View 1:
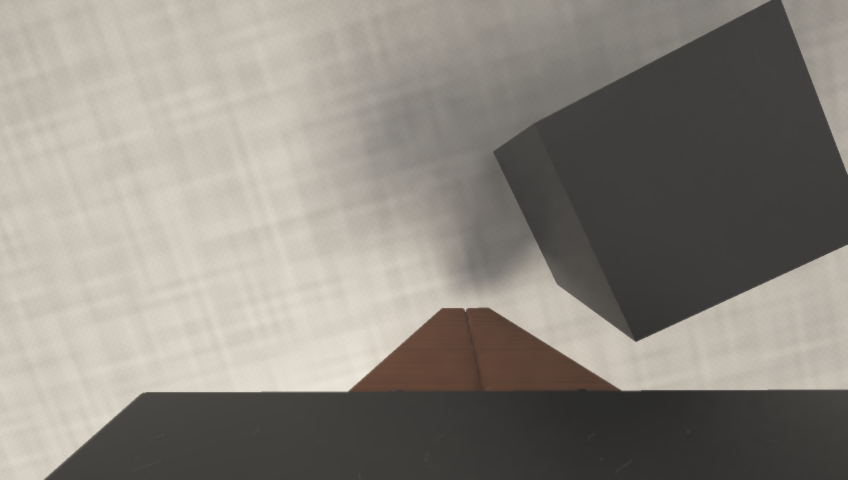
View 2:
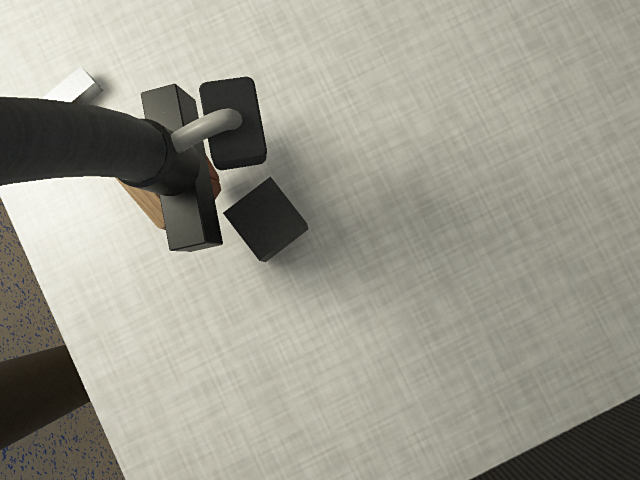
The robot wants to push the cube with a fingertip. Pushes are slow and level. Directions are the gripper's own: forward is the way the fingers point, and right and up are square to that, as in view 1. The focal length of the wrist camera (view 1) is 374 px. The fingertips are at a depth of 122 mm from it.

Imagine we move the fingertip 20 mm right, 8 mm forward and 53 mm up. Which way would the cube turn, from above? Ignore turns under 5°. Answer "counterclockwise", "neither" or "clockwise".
clockwise

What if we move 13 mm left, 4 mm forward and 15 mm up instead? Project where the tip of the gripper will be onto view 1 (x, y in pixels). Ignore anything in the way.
(424, 276)

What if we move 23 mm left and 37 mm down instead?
(399, 420)

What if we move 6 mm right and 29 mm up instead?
(485, 240)

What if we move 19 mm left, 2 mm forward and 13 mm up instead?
(405, 284)

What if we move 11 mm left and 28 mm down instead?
(432, 398)

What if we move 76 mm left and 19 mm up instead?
(226, 272)
